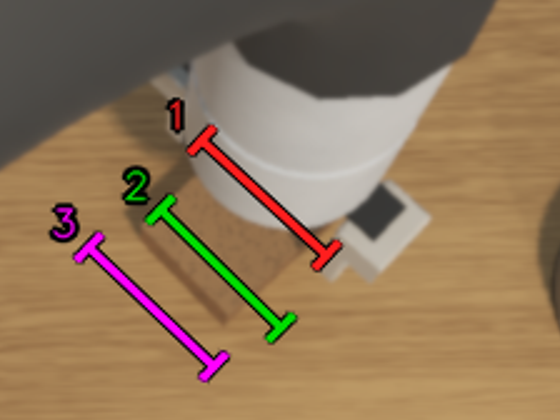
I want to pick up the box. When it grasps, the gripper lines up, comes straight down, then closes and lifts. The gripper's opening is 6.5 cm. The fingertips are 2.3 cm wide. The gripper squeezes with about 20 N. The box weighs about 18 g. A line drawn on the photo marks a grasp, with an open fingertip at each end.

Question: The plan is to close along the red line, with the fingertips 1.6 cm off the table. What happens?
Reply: It's held firmly, and lifts cleanly.
